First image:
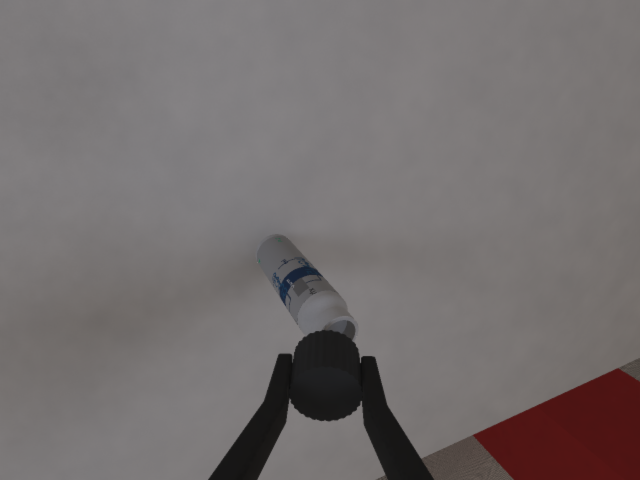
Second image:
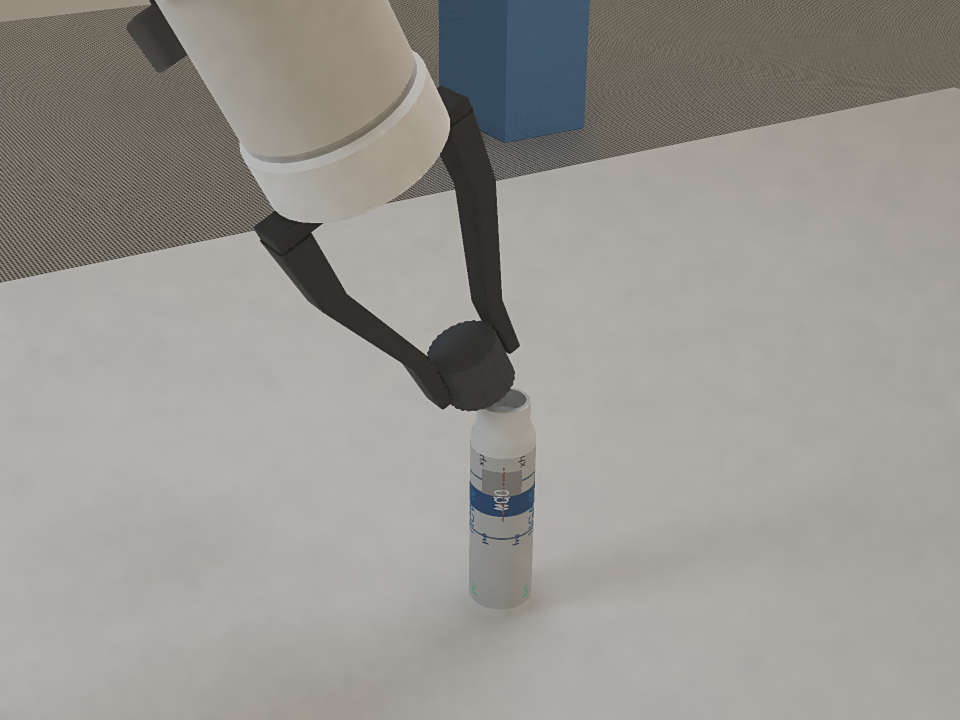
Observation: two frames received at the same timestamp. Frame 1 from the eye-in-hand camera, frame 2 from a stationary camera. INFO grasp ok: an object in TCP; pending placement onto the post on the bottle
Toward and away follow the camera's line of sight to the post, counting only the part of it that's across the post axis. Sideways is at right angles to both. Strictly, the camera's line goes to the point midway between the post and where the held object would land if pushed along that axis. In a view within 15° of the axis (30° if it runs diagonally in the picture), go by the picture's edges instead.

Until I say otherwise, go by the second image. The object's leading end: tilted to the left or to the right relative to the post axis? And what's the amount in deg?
21° right
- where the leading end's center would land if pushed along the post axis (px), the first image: (317, 342)
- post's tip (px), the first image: (338, 336)
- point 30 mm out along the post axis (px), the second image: (505, 333)
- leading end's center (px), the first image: (326, 356)
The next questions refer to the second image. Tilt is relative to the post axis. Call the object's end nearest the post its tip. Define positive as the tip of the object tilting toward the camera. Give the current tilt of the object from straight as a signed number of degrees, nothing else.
-16
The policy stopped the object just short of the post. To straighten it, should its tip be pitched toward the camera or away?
Its tip should be pitched toward the camera.
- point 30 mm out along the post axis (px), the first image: (371, 378)
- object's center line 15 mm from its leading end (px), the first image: (326, 381)
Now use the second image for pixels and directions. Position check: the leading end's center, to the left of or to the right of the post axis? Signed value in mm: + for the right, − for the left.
-9.5
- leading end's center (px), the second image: (481, 384)
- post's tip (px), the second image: (504, 398)
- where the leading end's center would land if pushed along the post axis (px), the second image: (480, 406)
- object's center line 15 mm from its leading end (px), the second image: (467, 358)
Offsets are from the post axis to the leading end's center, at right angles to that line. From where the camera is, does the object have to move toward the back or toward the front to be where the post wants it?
back
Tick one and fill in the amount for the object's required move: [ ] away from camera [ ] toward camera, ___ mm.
Away from camera, 6.5 mm
